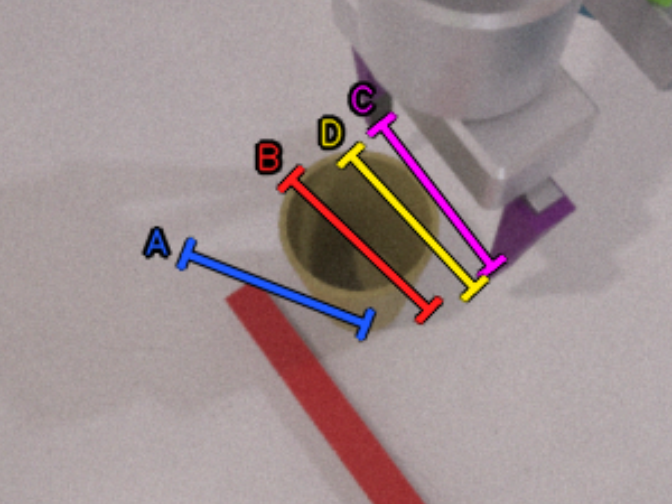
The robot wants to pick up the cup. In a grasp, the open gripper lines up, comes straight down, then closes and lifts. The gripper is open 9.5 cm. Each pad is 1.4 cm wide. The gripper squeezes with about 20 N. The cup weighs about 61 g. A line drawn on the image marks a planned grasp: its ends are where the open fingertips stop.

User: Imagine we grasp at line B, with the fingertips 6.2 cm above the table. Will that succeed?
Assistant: Yes
